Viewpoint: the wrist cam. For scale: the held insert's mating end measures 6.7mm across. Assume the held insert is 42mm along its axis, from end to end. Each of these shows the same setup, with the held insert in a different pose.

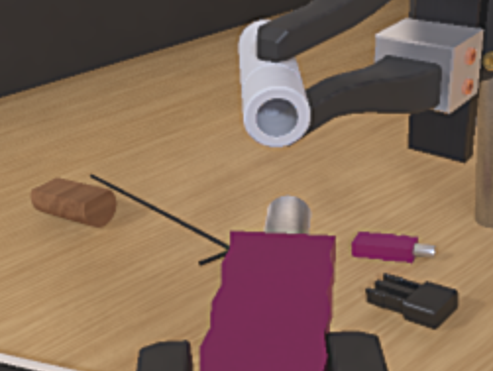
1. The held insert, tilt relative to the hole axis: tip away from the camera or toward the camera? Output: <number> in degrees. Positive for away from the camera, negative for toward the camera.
-6
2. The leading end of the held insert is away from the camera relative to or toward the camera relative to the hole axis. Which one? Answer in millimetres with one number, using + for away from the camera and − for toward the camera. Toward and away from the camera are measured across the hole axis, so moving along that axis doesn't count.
6.8
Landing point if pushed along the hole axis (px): x=280, y=153

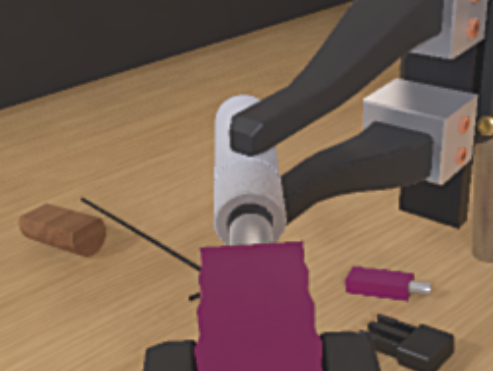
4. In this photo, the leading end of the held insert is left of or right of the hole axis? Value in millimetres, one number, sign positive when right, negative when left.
0.0
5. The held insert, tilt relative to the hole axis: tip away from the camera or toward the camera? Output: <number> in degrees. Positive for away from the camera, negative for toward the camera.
0
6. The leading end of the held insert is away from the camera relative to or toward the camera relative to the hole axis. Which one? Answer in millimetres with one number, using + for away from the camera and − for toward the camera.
0.0
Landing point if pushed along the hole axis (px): x=250, y=223

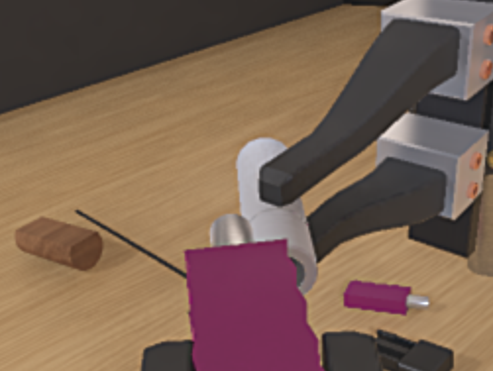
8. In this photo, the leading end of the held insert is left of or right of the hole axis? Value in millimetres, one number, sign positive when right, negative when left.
-7.4
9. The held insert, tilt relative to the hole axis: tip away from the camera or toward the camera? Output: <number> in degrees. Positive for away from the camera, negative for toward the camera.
-1
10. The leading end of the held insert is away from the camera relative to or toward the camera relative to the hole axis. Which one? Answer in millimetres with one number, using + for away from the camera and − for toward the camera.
-9.9
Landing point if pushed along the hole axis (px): x=230, y=229

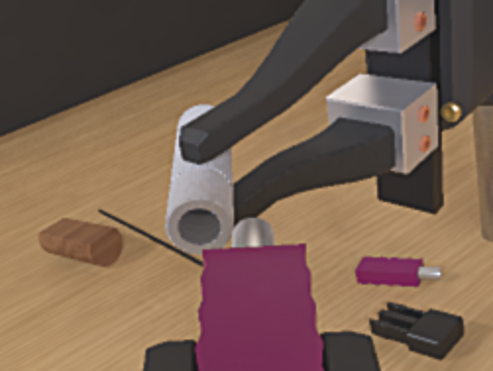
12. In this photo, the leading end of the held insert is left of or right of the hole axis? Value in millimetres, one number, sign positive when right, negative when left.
8.8
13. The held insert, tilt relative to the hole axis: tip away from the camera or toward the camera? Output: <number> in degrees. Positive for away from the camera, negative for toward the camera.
2
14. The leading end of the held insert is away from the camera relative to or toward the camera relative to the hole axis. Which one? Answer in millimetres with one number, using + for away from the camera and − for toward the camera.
-3.8
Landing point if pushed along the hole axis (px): x=251, y=207

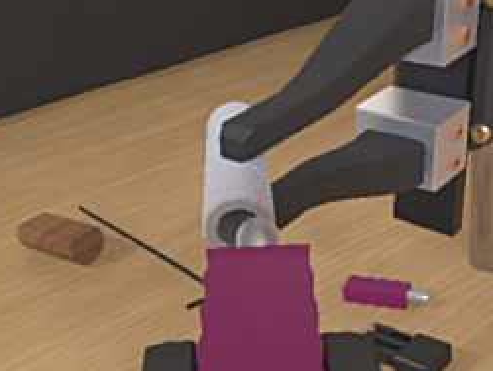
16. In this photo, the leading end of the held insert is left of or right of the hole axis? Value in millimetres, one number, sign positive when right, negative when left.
2.9
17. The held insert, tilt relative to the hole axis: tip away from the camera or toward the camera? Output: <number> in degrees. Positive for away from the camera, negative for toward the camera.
1
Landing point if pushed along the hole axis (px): x=257, y=228

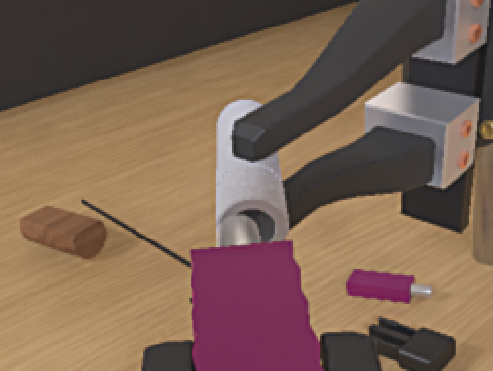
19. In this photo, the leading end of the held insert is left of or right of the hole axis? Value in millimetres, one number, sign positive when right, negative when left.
-2.4
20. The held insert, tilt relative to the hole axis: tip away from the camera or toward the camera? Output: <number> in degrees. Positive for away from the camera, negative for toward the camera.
0
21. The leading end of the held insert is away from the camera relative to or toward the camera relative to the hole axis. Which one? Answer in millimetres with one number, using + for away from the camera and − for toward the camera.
-0.6
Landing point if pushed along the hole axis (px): x=237, y=226

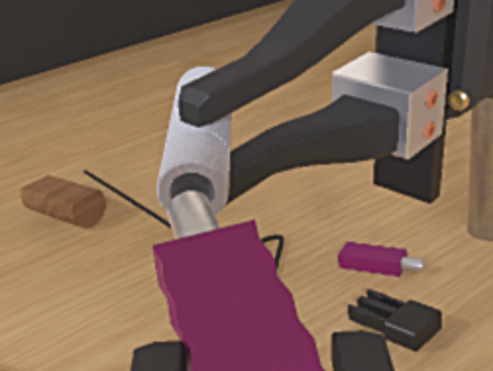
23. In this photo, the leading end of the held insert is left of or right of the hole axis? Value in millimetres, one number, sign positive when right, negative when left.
-0.4
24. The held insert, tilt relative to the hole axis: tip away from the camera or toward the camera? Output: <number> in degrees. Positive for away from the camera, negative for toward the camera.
-7
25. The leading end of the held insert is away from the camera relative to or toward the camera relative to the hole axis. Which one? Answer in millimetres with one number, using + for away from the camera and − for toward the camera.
-1.9
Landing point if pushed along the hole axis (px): x=191, y=182

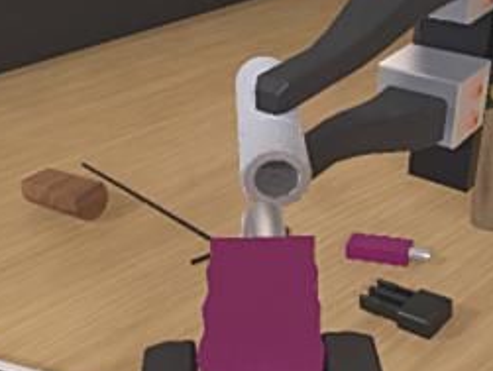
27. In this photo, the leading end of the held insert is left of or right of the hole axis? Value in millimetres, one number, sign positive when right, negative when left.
-2.7
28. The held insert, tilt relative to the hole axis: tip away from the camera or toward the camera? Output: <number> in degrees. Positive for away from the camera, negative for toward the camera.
-2
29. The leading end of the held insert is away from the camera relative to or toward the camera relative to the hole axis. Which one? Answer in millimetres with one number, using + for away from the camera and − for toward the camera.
1.5
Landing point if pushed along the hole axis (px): x=260, y=189
